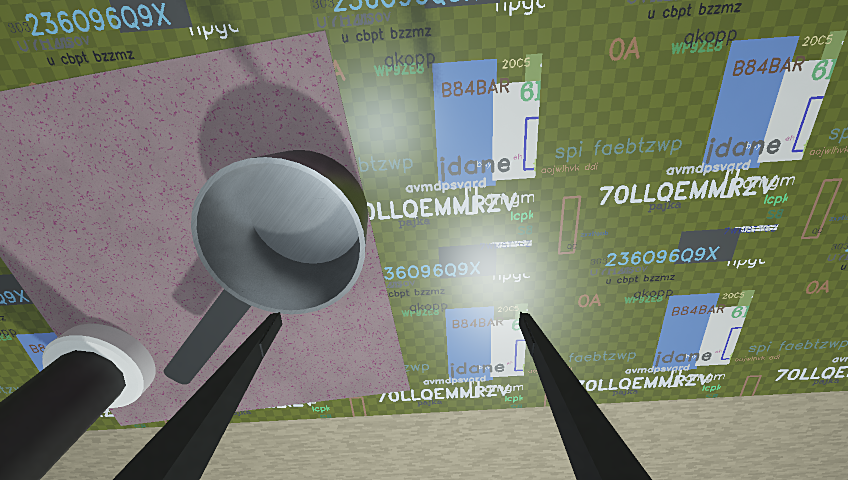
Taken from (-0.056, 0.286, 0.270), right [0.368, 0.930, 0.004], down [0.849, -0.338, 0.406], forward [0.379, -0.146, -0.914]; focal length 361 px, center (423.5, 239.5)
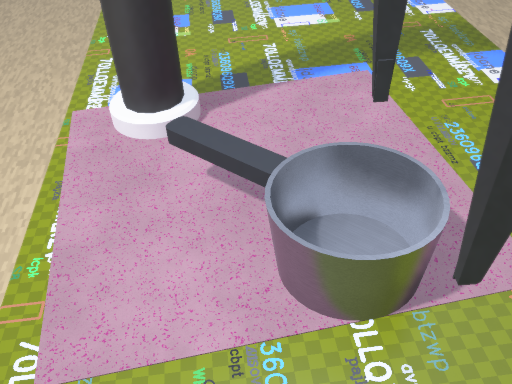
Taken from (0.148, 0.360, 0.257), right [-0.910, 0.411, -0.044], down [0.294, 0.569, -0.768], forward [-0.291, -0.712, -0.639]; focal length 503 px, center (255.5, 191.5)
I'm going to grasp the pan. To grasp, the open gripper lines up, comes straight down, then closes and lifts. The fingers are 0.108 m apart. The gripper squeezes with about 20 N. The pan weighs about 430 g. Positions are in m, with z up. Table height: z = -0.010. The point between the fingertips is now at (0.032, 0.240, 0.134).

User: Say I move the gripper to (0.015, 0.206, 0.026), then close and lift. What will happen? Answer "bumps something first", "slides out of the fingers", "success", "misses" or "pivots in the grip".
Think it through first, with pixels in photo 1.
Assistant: Open fingertips: (280, 224) and (429, 223)
Their height above the table: 0.036 m
Way in: clear.
The fingers overlap it by 0.027 m from their tips.
Width at the pads: 0.005 m
Once gripped, the pads press on it about 5° from head-on.
Weight: about 430 g
Center of mass: (292, 229), 0.059 m horizontally from the middle of where it's gripped
The pads can hold that.
Answer: success
